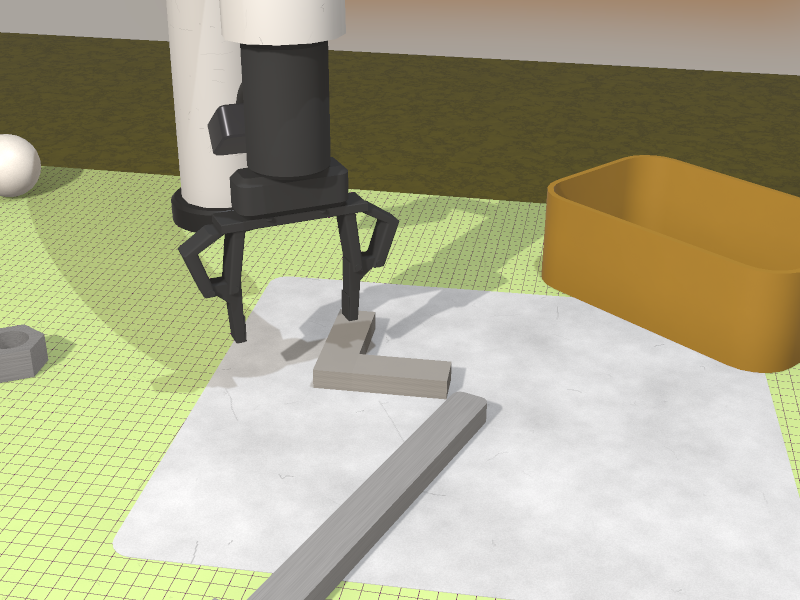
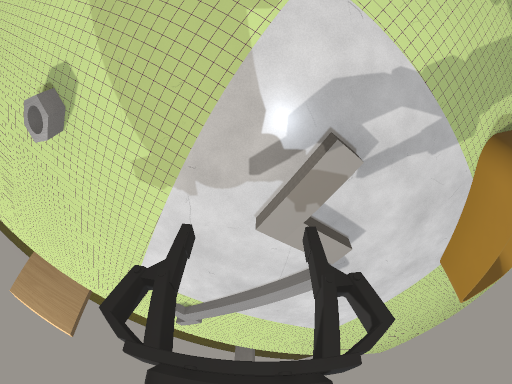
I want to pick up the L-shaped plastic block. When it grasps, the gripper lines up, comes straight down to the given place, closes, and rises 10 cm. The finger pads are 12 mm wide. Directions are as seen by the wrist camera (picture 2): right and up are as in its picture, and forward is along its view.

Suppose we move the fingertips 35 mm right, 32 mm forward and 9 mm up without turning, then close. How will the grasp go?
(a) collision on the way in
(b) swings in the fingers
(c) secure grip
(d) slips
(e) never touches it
c
